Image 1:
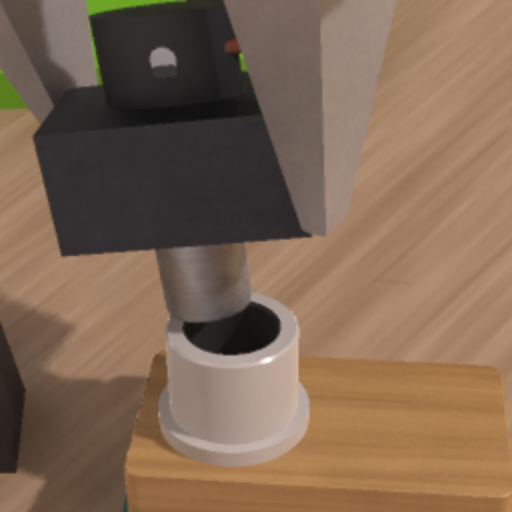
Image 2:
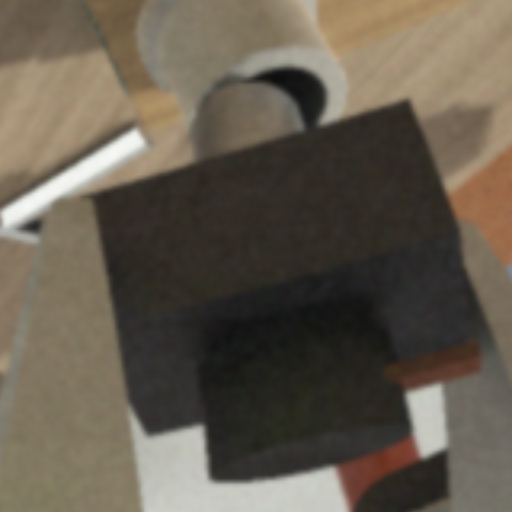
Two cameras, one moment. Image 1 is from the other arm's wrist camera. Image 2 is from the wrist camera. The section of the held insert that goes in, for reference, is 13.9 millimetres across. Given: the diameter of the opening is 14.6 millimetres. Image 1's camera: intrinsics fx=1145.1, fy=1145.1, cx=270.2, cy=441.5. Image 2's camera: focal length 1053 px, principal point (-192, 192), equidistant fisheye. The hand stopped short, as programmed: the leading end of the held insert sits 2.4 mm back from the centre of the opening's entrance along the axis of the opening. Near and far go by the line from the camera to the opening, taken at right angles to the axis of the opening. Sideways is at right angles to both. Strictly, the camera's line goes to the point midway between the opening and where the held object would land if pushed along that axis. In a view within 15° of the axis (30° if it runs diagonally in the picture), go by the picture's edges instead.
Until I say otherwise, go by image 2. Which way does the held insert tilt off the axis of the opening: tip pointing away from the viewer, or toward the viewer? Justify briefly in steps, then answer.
Tip at (244, 124)
30 mm back along its center line: (287, 323)
If it were straight, that would be at (327, 327)
The difference has a component of 16.0 px toward the viewer
At about 4.72 px/mm, that's 16.0 / 4.72 = 3.4 mm
Its tail end leans asin(3.4 / 30) = 7° that way, so its tip points away from the viewer
=> away

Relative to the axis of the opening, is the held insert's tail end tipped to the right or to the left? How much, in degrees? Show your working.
Tip at (244, 124)
30 mm back along its center line: (287, 323)
If it were straight, that would be at (327, 327)
The difference has a component of 34.8 px to the left
At about 9.52 px/mm, that's 34.8 / 9.52 = 3.7 mm
Its tail end leans asin(3.7 / 30) = 7° that way, so its tip points to the right
=> left, 7 degrees

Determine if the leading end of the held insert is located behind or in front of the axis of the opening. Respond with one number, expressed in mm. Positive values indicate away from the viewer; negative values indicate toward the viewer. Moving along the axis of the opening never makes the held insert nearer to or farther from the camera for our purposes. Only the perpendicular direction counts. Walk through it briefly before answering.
Image 2: tip at (244, 124), opening at (270, 113)
Image 1: tip at (209, 302), opening at (231, 326)
Let g be the gap along the axis, d the offset away from image 2's camera, and s the offset to the right in image 2
s ≈ -3.6 mm
In image 2 it looks -0.3 mm out along the axis: 0.76 g + 0.65 d + 0.01 s = -0.3
In image 1 it looks 3.8 mm out along the axis: 0.82 g - 0.57 d - 0.02 s = 3.8
Solving: g = 2.4 mm, d = -3.2 mm
=> -3.2

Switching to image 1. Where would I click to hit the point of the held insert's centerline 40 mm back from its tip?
(166, 49)

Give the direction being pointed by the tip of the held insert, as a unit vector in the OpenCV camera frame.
[0.12, 0.82, 0.55]

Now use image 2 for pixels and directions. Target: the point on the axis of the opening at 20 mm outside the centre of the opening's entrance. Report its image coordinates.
(326, 237)

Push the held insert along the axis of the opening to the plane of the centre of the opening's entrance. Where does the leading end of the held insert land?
(237, 111)

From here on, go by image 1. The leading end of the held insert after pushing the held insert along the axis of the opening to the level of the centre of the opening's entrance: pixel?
(209, 315)

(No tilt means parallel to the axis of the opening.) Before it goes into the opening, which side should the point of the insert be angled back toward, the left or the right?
It should be angled back toward the left.

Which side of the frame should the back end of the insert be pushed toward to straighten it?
Right
